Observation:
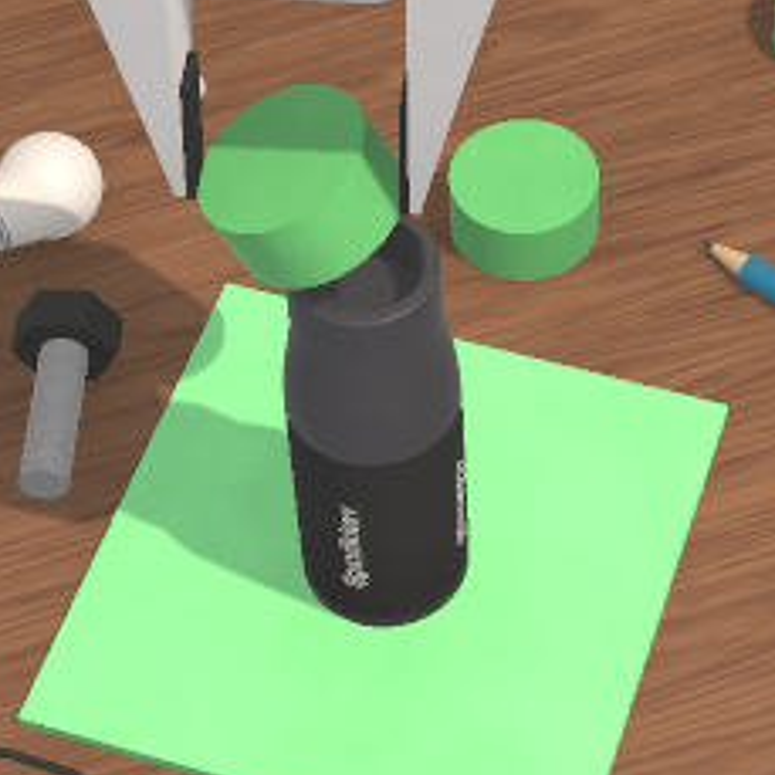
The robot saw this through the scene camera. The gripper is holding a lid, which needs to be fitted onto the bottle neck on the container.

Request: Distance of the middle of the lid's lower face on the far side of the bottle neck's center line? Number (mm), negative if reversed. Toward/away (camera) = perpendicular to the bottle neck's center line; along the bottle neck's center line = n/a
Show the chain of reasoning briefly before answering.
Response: Leading end at [323, 214], bottle neck at [361, 261]
Gap along the axis ≈ 16.1 mm
Pushed straight on, it lands at [327, 262]
Its miss has a component of 2.5 px away from the camera
Scale that way ≈ 3.62 px/mm
Offset = 2.5 / 3.62 = 0.7 mm
Answer: 0.7
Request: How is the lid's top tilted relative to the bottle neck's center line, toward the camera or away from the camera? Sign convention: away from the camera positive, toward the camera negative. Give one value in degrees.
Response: 4
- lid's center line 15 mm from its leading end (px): [290, 171]
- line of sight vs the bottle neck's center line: 39°
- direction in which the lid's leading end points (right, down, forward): [0.43, 0.64, 0.64]
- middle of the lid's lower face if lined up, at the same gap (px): [357, 213]
